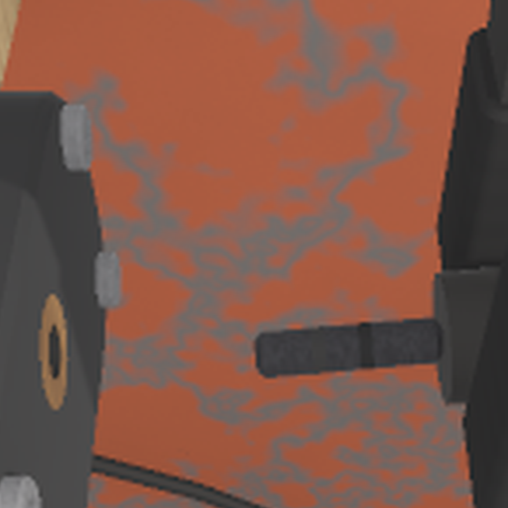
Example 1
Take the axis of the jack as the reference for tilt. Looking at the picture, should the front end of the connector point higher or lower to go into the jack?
higher
